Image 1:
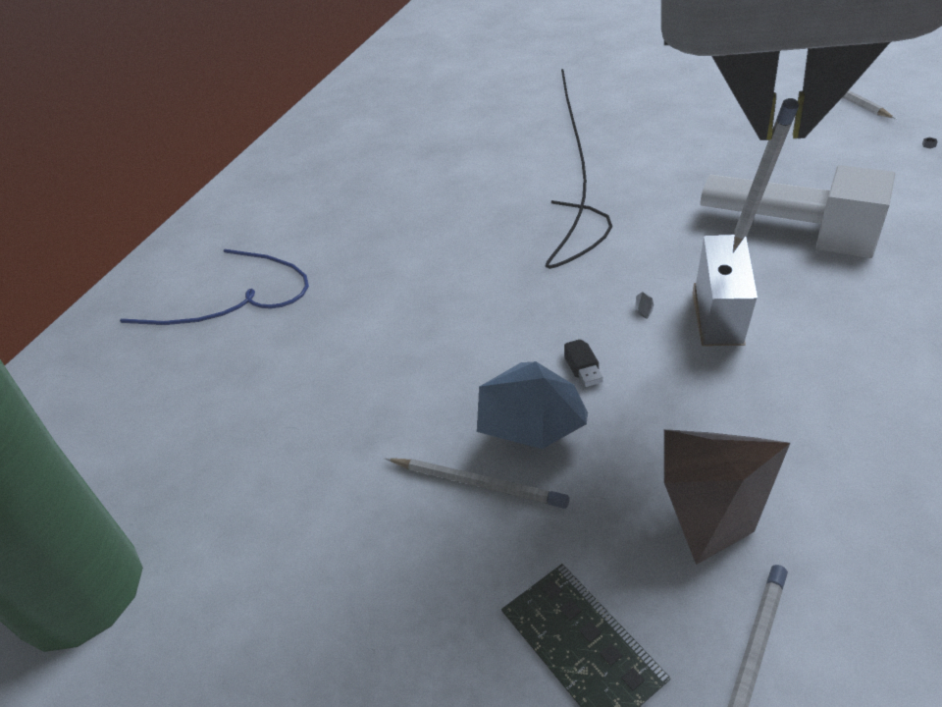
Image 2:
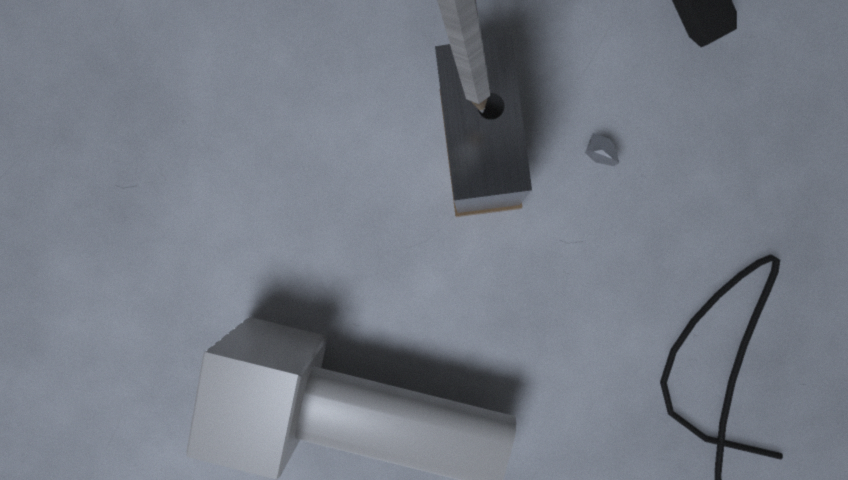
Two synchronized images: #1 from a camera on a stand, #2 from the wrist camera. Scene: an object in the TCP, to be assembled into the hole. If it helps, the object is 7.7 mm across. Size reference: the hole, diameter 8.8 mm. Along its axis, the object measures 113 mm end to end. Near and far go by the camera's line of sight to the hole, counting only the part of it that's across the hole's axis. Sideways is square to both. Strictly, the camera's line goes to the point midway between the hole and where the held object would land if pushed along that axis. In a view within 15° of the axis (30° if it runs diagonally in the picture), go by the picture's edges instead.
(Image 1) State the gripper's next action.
Swing the object's tail end 6 degrees left and 2 degrees farther from the camera, pivoting on its leading end. Move the object 0.0024 m left and 0.0049 m closer to the camera. Then guide it straight in.
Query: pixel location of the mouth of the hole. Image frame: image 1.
(725, 269)
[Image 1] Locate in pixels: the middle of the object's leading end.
(732, 253)
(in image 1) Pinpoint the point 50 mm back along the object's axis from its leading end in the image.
(755, 195)
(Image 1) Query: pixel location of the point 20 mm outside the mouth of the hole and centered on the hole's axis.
(729, 247)
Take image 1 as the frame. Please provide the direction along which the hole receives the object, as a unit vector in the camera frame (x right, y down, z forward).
[0.14, 0.57, 0.81]
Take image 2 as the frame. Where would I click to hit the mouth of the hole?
(491, 106)
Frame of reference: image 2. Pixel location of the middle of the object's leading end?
(482, 111)
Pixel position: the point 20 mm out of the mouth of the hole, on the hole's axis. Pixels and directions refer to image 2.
(493, 87)
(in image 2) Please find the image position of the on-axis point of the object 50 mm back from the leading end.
(465, 38)
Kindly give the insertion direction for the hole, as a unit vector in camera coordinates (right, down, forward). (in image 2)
[0.09, 0.04, 1.00]
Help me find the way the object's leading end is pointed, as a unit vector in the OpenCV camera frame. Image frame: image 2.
[0.18, 0.09, 0.98]
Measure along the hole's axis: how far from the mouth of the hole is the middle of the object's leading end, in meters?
0.0105 m
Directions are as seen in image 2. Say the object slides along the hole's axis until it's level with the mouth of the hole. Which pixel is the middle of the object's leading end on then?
(481, 120)
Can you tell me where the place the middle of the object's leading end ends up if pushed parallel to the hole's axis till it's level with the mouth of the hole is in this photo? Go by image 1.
(730, 264)
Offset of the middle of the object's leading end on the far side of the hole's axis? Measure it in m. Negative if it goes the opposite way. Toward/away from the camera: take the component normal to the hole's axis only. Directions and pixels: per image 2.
-0.0047
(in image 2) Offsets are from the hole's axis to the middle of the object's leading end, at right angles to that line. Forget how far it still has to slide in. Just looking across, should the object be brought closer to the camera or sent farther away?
farther away
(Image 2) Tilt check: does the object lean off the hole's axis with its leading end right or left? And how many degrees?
Right, 5 degrees
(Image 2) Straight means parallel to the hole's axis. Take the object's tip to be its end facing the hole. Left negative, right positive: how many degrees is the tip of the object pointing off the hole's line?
5°
